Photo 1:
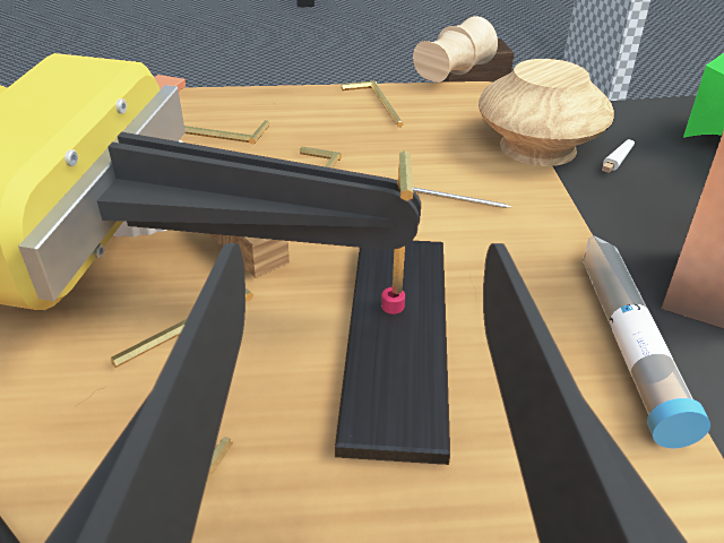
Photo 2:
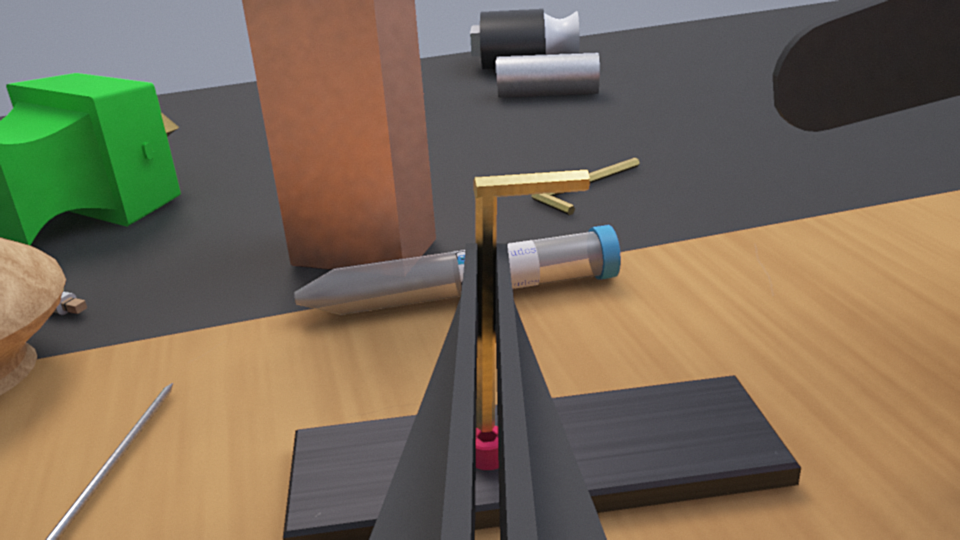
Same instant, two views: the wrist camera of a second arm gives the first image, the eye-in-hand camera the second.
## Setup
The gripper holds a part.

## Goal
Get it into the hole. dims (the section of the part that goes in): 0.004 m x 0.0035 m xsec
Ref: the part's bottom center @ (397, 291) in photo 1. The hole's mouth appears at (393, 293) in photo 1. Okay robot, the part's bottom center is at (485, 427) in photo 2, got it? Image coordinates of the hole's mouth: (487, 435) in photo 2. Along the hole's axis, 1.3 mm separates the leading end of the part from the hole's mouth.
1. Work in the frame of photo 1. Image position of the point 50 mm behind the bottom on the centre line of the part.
(404, 170)
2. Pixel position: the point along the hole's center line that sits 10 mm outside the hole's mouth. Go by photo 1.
(394, 271)
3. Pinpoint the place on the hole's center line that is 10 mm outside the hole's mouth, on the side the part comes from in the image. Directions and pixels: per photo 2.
(484, 397)
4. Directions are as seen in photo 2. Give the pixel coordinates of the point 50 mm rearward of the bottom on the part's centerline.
(486, 207)
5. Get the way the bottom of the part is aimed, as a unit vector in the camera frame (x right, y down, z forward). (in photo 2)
[0.00, 0.89, 0.46]
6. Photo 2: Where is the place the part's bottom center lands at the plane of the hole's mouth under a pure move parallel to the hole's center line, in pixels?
(486, 432)
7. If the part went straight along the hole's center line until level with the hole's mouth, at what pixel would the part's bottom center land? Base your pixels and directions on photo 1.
(396, 293)
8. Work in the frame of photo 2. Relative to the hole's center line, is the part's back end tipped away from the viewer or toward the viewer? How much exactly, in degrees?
0°
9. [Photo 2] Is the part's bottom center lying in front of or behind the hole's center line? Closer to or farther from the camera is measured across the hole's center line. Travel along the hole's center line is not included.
Behind
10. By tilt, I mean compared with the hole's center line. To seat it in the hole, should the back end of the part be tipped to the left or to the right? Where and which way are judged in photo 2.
left
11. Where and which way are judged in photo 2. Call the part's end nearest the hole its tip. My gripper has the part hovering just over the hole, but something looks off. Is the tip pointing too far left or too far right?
Too far left.
